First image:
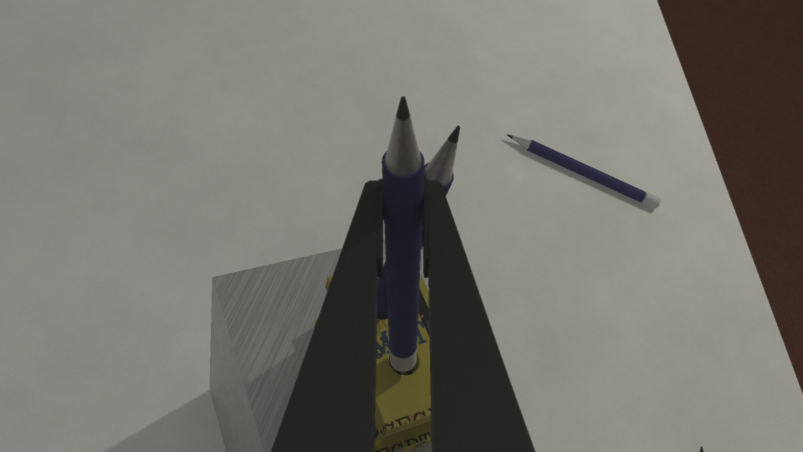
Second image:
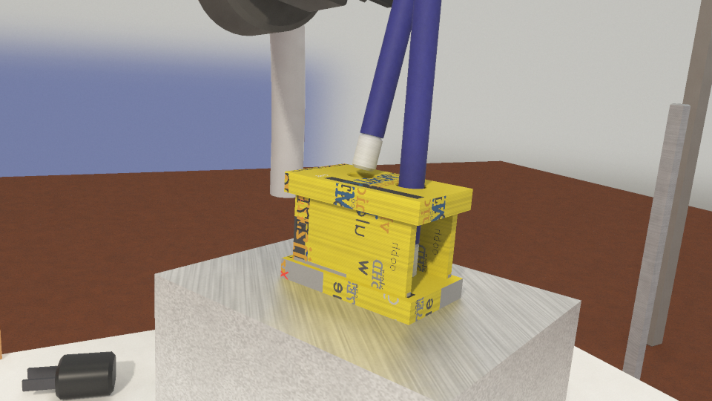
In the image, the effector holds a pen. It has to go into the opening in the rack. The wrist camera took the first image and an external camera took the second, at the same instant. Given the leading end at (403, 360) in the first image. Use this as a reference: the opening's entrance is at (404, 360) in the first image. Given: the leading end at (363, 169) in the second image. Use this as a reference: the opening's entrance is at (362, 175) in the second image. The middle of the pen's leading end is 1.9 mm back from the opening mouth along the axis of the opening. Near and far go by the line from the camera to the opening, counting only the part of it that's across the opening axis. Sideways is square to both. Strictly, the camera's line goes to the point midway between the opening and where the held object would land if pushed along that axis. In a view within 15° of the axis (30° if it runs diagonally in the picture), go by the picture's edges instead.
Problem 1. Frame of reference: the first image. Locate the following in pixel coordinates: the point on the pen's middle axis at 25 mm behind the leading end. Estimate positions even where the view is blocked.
(403, 326)

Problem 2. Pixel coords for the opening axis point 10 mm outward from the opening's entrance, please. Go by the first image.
(411, 347)

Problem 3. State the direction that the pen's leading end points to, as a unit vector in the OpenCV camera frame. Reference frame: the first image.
[0.00, 0.54, 0.84]

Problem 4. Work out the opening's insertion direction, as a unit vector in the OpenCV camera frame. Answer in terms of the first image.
[-0.23, 0.56, 0.80]

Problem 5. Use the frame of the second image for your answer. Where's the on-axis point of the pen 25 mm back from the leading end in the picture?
(381, 97)

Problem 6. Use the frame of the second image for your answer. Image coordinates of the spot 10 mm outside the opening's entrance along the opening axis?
(364, 146)

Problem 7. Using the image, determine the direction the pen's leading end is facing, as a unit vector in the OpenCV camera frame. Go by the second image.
[-0.25, 0.97, 0.07]

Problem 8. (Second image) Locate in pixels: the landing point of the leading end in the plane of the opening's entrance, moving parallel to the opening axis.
(362, 174)

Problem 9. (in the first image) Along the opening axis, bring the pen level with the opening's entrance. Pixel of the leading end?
(401, 362)

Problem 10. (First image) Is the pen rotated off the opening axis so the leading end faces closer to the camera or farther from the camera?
farther

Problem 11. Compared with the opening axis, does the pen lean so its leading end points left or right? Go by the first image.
right

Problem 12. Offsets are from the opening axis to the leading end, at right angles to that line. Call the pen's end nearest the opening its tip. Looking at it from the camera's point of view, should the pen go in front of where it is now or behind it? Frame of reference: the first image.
behind

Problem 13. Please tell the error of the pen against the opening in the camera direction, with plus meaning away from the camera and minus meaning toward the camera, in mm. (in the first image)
-1.1 mm
